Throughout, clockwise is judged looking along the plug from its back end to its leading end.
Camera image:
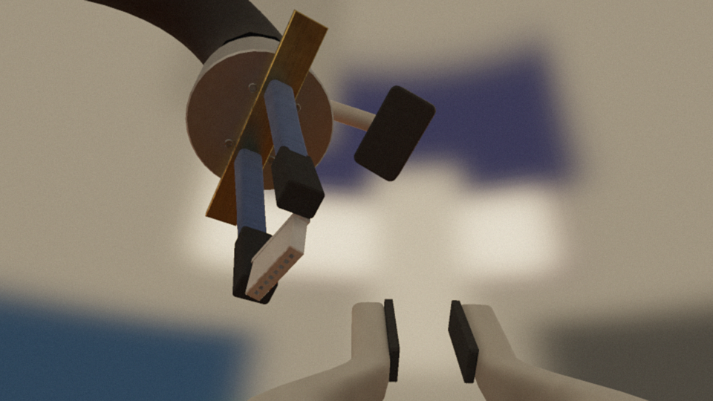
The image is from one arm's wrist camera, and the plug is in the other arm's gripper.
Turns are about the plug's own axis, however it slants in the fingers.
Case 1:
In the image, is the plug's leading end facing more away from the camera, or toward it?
Toward
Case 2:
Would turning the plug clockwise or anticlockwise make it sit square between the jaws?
Clockwise
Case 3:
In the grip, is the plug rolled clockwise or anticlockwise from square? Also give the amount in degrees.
Anticlockwise, 11°
